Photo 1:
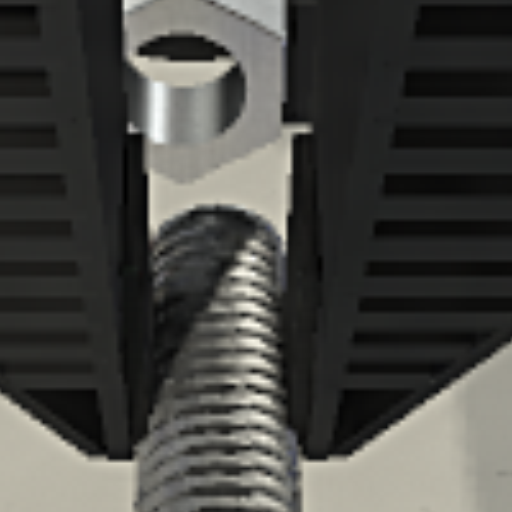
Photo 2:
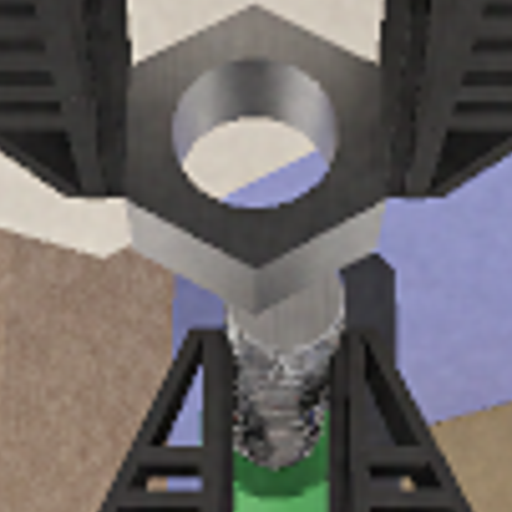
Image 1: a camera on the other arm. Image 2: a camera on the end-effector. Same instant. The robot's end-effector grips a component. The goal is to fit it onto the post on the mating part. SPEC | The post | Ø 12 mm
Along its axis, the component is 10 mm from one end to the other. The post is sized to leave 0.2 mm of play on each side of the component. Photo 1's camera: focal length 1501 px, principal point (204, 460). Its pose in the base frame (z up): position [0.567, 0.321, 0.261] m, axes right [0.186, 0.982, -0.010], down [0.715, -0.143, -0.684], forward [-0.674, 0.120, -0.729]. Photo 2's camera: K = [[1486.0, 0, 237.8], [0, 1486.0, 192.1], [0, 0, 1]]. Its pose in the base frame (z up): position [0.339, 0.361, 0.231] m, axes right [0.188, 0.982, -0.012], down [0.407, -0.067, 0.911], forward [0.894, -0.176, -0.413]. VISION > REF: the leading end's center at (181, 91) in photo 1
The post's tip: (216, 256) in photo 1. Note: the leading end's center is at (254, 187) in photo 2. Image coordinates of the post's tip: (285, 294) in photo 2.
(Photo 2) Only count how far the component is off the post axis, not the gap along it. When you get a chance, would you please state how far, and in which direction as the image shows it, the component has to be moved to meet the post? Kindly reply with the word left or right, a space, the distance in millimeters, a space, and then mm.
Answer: right 3 mm
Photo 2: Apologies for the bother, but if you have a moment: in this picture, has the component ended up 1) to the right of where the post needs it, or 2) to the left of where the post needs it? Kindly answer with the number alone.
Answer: 2
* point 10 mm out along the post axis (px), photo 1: (215, 183)
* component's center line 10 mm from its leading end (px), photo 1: (182, 34)
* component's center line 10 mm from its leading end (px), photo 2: (255, 132)
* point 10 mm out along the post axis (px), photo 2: (288, 256)
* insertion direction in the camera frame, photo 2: [0.00, 0.40, 0.91]
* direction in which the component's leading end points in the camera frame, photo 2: [0.00, 0.40, 0.91]
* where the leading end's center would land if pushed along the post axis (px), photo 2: (252, 291)
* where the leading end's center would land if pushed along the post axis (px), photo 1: (178, 260)
